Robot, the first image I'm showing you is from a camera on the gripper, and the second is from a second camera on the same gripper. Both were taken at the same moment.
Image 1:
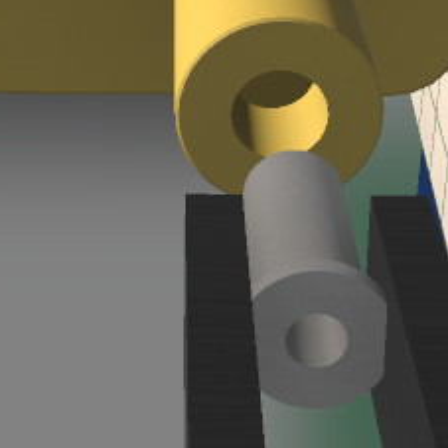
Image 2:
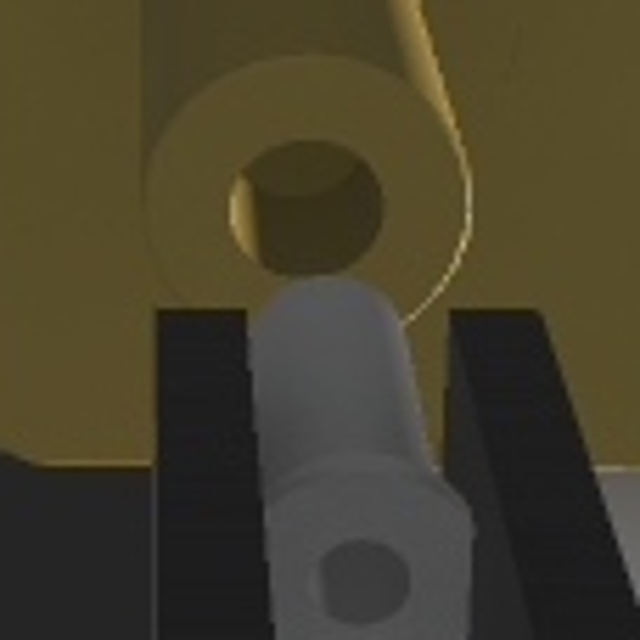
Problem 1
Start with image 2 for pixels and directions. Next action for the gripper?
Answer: It's lined up and straight, so slide it straight in.
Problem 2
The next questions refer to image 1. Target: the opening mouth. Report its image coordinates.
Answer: (279, 114)
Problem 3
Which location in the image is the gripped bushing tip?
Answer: (292, 194)
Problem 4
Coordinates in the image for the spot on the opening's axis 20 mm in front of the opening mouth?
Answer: (292, 195)
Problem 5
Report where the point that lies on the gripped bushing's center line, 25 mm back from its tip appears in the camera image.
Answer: (314, 327)
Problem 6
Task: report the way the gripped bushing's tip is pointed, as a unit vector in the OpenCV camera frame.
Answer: [0.00, -0.31, 0.95]
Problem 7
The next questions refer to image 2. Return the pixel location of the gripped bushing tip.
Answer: (326, 346)
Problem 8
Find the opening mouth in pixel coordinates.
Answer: (307, 209)
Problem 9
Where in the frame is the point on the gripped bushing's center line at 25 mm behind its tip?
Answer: (358, 561)
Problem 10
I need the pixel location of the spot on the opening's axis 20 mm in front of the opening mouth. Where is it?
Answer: (326, 340)
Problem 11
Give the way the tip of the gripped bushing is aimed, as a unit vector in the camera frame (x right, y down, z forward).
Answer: [0.01, -0.31, 0.95]
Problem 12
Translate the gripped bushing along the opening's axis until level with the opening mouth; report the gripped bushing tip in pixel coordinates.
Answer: (306, 212)
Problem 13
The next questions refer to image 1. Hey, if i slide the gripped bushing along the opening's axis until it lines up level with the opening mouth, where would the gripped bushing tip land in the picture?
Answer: (280, 113)
